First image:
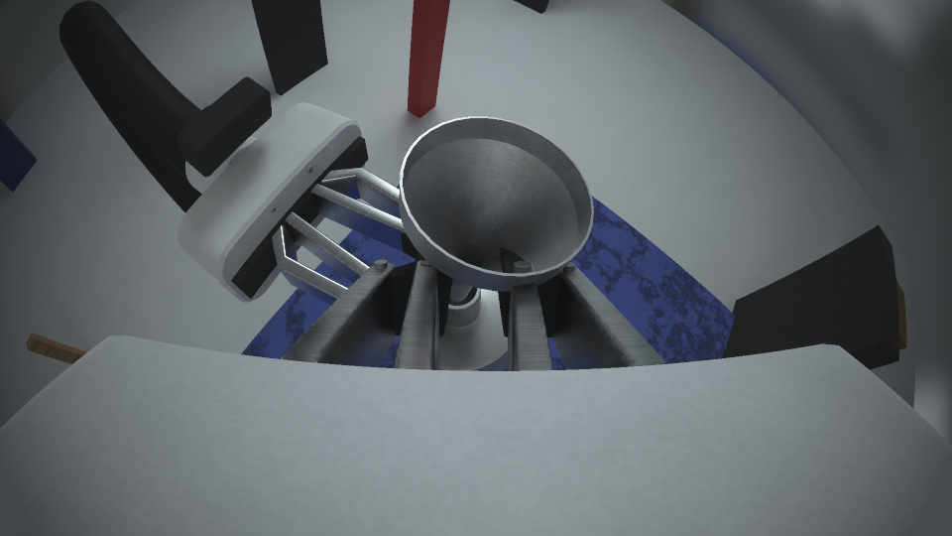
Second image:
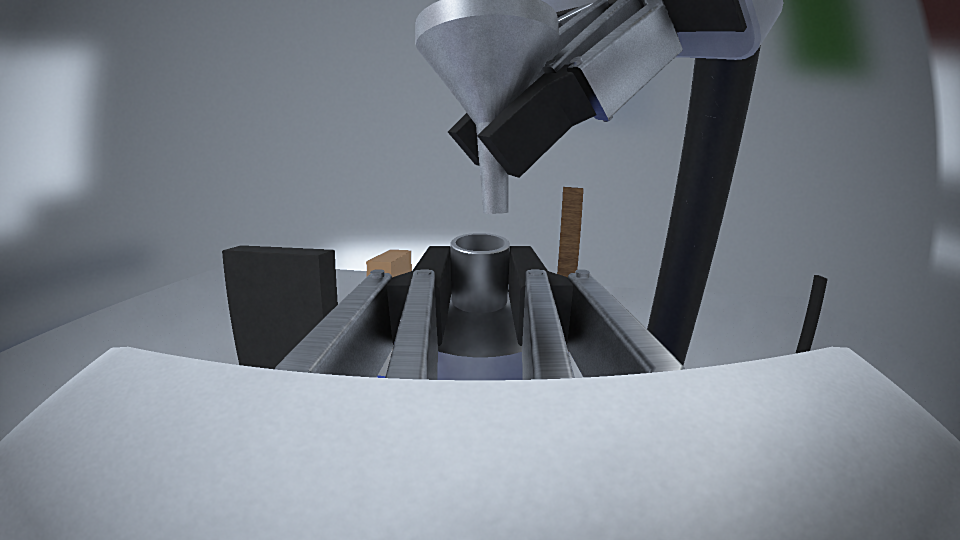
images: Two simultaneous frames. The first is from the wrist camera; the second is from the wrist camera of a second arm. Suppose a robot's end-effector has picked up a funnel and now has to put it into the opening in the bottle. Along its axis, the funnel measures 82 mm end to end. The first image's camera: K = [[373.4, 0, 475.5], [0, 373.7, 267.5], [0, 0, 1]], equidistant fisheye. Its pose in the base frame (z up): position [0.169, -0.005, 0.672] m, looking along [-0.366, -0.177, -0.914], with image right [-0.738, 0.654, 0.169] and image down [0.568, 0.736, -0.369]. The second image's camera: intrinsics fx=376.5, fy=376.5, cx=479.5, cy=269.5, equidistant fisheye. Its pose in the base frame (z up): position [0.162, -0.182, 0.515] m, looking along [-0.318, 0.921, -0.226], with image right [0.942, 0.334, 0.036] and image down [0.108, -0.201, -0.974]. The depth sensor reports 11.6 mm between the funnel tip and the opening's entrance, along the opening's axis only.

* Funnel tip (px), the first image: (457, 291)
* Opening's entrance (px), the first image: (457, 287)
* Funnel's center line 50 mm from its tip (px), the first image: (479, 238)
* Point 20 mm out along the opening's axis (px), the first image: (456, 269)
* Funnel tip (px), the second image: (495, 212)
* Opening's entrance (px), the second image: (480, 242)
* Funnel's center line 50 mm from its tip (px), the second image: (490, 92)
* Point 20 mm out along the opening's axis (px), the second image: (480, 194)
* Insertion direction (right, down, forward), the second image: [-0.01, 0.91, 0.41]
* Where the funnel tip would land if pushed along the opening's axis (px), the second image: (495, 239)
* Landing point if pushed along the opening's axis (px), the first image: (458, 300)
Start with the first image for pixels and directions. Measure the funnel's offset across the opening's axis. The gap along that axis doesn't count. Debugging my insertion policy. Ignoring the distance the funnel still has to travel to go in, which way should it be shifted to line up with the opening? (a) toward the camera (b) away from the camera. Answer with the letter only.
b
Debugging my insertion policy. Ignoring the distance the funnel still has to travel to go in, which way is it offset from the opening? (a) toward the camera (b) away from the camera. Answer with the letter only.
a
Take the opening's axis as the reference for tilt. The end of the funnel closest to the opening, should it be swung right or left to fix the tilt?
It should be swung right.
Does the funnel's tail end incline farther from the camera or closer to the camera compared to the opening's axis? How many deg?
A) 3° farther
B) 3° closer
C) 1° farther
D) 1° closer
B
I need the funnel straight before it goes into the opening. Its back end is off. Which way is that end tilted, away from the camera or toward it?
Toward the camera.
